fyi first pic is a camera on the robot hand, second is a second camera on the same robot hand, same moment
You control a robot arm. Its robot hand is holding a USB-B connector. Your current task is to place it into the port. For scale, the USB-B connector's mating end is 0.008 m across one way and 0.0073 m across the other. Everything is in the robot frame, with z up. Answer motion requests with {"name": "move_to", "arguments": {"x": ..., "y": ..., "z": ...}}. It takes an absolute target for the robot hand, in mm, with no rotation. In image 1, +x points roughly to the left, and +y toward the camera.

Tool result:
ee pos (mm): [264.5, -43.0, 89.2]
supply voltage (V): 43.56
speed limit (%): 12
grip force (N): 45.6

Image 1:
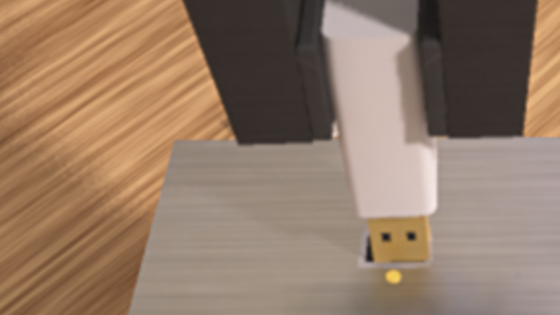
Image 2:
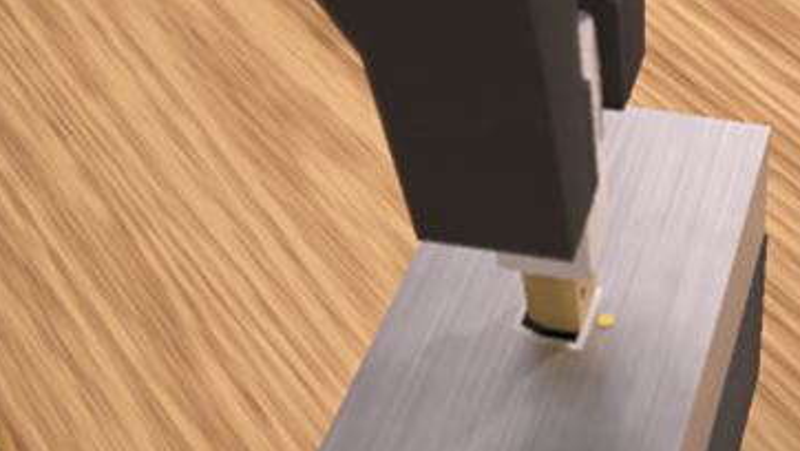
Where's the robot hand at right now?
[264.5, -43.0, 89.2]
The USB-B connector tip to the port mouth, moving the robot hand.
{"name": "move_to", "arguments": {"x": 265.5, "y": -43.5, "z": 89.0}}
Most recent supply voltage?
43.56 V
